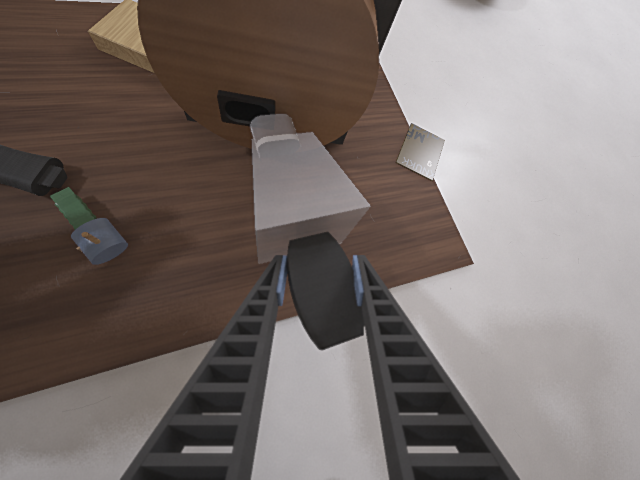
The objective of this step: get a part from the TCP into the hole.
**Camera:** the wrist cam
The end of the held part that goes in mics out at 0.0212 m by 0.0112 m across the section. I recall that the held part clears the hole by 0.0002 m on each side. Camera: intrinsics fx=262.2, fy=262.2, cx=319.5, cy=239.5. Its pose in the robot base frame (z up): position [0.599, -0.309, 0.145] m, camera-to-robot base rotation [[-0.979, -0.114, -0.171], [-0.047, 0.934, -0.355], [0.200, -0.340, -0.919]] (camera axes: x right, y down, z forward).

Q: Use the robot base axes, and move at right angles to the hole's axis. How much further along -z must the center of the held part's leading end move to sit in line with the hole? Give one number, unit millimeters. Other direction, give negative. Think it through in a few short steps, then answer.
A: Move right ≈ -11.9 mm, along [-0.99, -0.03, -0.10]
Move to the far side ≈ 1.4 mm, along [0.10, 0.00, -0.99]
z: -11.9 × -0.1 + 1.4 × -0.99 = -0.2 mm
So: +0.2

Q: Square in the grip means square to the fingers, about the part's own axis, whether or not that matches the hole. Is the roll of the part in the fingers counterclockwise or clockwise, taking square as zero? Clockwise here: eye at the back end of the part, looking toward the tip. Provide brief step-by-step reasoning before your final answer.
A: Across its tip, its midline runs from (251, 125) to (290, 121)
Square in the fingers, that would run from (251, 128) to (290, 118)
So it's rolled about 12° clockwise
So: Clockwise

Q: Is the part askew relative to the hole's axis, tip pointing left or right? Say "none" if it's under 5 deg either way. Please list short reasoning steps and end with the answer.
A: Tip at (271, 123)
50 mm back along its center line: (299, 211)
If it were straight, that would be at (261, 213)
The difference has a component of 36.6 px right
At about 2.29 px/mm, that's 36.6 / 2.29 = 16.0 mm
Its back end leans asin(16.0 / 50) = 19° that way, so its tip points left
So: Left

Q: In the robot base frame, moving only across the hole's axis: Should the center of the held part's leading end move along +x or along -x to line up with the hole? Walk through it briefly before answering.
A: Move right ≈ -11.9 mm, along [-0.99, -0.03, -0.10]
Move to the far side ≈ 1.4 mm, along [0.10, 0.00, -0.99]
x: -11.9 × -0.99 + 1.4 × 0.1 = 11.9 mm
So: +x

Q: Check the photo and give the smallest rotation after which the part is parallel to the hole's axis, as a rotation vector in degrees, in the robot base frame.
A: [-1, 0, -19]

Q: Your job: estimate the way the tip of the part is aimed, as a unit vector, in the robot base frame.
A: [0.35, -0.94, -0.01]

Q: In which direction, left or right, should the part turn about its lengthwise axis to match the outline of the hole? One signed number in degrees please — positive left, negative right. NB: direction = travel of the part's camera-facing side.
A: 0

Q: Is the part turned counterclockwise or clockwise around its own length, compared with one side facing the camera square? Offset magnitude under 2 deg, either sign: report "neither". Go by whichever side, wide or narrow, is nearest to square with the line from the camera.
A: Clockwise
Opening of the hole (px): (247, 113)
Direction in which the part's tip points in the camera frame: [-0.30, -0.91, 0.28]
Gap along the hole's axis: 3.4 mm
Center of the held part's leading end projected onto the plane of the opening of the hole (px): (271, 117)
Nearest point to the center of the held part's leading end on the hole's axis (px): (246, 119)
